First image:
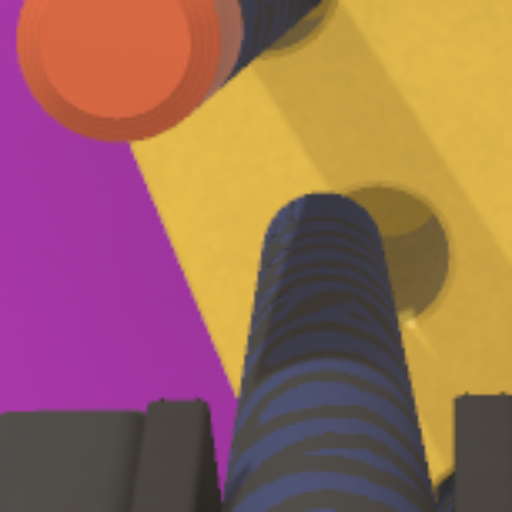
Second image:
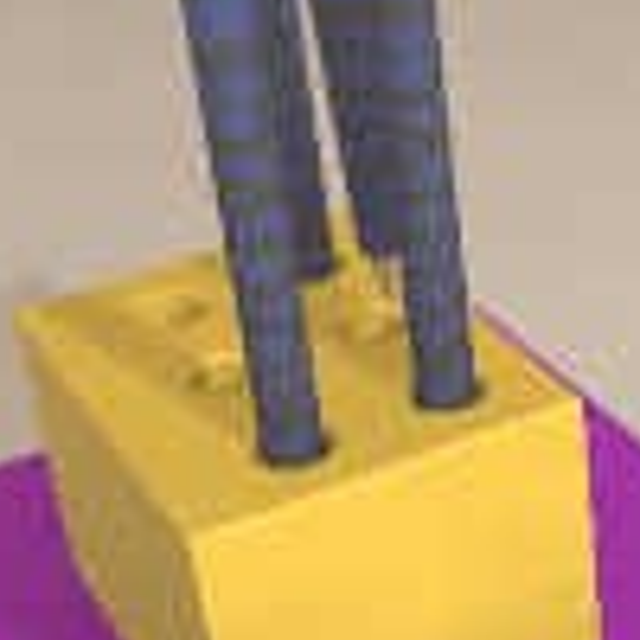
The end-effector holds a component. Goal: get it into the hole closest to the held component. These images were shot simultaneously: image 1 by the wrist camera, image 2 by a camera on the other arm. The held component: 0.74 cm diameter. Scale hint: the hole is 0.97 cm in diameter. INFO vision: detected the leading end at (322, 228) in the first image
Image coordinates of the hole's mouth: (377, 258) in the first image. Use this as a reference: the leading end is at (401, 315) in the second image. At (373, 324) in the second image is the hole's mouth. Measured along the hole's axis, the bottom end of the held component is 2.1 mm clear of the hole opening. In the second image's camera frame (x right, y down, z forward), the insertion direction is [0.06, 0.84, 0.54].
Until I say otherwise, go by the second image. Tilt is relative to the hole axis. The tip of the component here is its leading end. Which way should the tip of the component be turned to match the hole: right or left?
Left

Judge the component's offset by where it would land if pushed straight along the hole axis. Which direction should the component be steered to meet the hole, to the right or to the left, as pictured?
It should be steered to the left.
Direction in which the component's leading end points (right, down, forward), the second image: [0.12, 0.83, 0.55]

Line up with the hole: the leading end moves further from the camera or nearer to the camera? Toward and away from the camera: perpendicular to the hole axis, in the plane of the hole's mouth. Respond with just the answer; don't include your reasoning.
Further

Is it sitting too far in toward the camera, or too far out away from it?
Too far in toward the camera
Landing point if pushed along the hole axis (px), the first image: (323, 223)
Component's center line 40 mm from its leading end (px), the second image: (344, 18)
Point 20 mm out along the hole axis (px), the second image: (354, 183)
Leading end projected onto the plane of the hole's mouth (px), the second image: (402, 330)
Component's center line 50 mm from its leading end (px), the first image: (325, 392)
